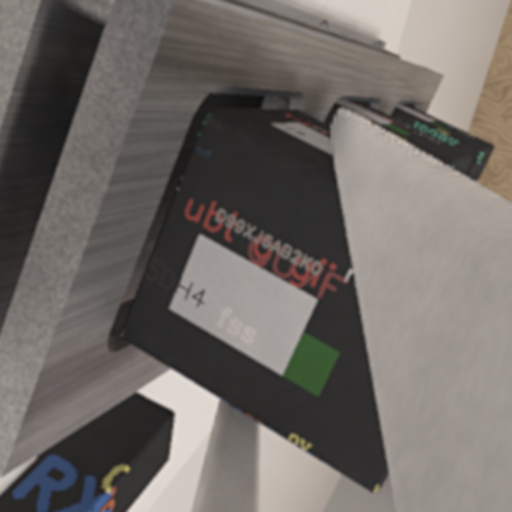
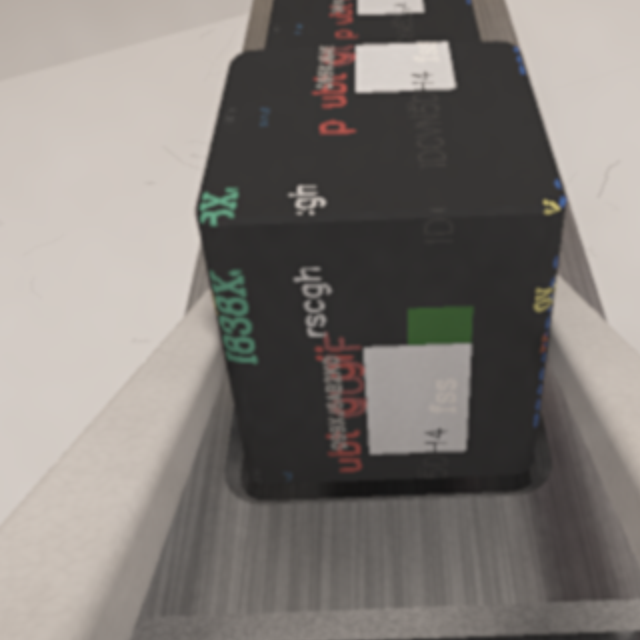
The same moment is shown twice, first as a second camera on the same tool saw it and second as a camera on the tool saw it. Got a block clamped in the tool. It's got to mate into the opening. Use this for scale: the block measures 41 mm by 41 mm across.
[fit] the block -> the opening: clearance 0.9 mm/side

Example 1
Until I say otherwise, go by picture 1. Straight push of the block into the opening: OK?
Yes. It's lined up and straight, so push it straight in.
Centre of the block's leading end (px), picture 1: (216, 213)
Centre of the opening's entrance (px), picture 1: (216, 211)
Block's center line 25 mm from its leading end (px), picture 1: (339, 280)
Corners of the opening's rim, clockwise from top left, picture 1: (206, 97), (303, 101), (223, 289), (109, 347)
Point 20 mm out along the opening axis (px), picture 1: (314, 264)
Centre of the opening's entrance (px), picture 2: (384, 375)
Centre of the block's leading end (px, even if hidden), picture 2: (387, 374)
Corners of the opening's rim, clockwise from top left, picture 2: (260, 290), (503, 281), (542, 482), (235, 493)
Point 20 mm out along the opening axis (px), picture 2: (381, 279)
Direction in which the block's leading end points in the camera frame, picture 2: [0.03, 0.77, 0.64]
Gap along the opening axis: 0.2 mm
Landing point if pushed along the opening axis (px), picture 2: (387, 375)
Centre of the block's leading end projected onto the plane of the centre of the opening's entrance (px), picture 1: (215, 213)
